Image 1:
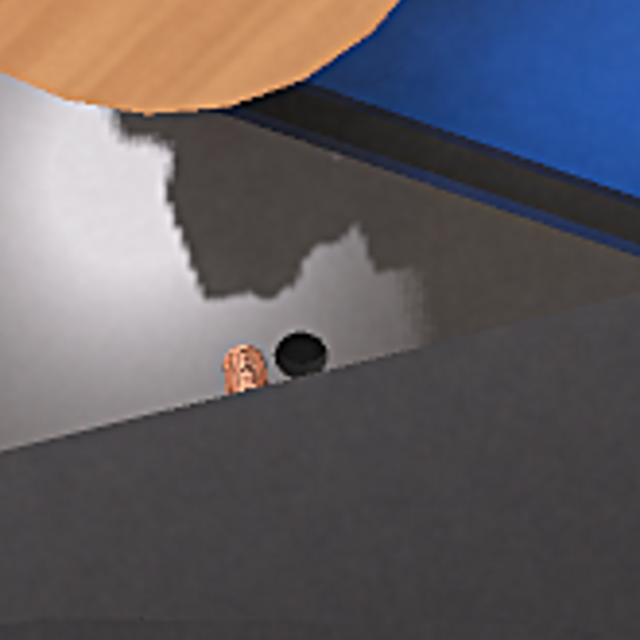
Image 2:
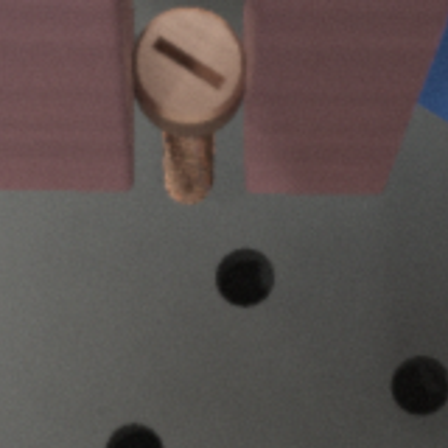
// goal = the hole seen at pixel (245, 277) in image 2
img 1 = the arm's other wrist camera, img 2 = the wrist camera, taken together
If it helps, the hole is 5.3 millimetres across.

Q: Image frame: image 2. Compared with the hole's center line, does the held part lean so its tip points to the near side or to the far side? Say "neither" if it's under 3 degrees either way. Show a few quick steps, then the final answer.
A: If it were straight, the held part would be seen about 21° from end-on
It's seen about 19° from end-on
Its tail end leans 21 - 19 = 2° to the near side, so its tip points to the far side
Final answer: neither
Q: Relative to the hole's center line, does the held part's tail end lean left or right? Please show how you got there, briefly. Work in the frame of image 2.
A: Tip at (189, 181)
20 mm back along its center line: (189, 81)
If it were straight, that would be at (155, 77)
The difference has a component of 31.5 px right
At about 14.87 px/mm, that's 31.5 / 14.87 = 2.1 mm
Its tail end leans asin(2.1 / 20) = 6° that way, so its tip points left
Final answer: Right
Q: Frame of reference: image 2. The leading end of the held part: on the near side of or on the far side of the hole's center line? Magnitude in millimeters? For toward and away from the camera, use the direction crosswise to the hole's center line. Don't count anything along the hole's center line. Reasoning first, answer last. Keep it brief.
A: Image 2: tip at (189, 181), hole at (245, 277)
Image 1: tip at (244, 363), hole at (301, 356)
Let g be the gap along the axis, d the offset away from image 2's camera, and s the offset to the right in image 2
s ≈ -2.2 mm
In image 2 it looks 8.5 mm out along the axis: 0.28 g + 0.96 d + 0.03 s = 8.5
In image 1 it looks 1.1 mm out along the axis: 0.45 g - 0.74 d - 0.49 s = 1.1
Solving: g = 9.9 mm, d = 6.0 mm
Final answer: Far side, 6.0 mm
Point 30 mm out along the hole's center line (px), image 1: (288, 517)
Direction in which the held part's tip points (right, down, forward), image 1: [-0.06, -0.49, 0.87]
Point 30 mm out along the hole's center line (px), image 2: (210, 150)
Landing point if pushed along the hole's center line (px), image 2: (202, 220)
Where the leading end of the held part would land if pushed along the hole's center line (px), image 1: (251, 317)
